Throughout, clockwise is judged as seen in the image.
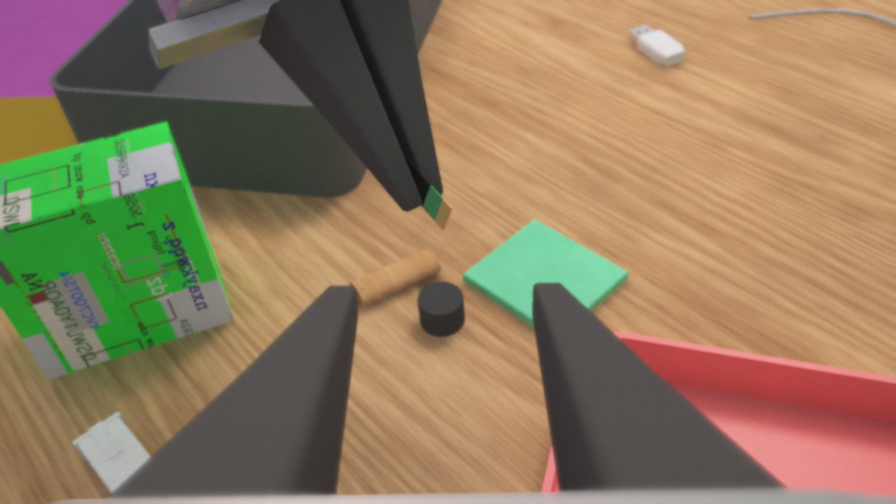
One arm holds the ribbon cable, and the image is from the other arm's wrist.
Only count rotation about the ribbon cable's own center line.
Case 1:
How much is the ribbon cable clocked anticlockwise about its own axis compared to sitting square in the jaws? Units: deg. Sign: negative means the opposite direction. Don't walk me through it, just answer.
-22
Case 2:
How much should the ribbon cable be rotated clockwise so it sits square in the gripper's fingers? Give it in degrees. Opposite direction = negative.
-22
